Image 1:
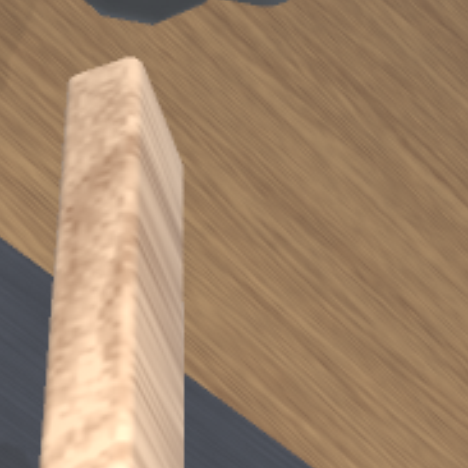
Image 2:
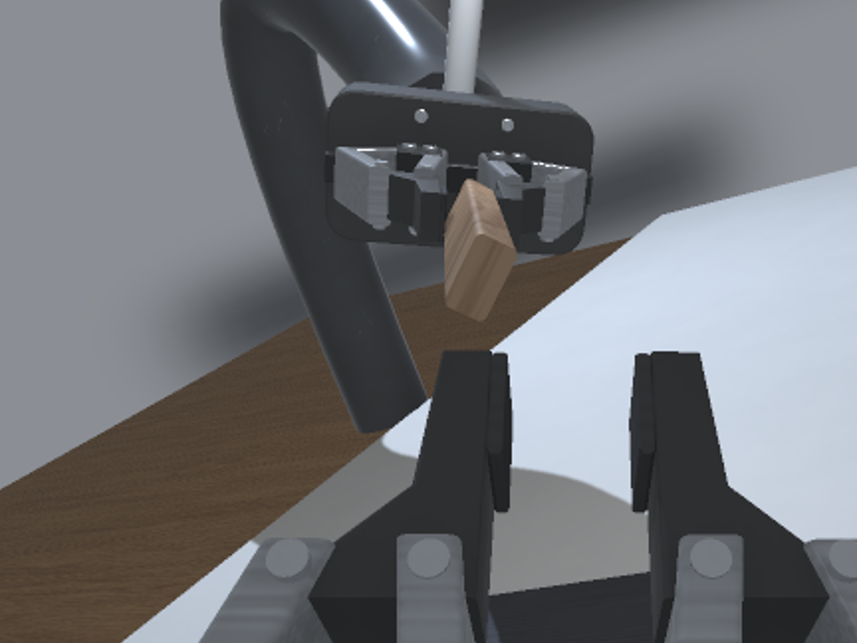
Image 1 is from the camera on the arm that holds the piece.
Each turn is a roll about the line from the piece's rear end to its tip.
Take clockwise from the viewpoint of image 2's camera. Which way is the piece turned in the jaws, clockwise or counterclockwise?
clockwise
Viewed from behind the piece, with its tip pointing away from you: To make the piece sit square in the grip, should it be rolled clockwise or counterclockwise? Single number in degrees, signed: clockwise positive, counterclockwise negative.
21.9
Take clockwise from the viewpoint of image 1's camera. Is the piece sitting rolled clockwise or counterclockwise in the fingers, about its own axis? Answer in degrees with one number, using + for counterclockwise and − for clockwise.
21.9
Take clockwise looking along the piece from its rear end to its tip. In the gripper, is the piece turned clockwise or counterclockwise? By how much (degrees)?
21.9° counterclockwise
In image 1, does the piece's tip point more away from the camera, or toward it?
away
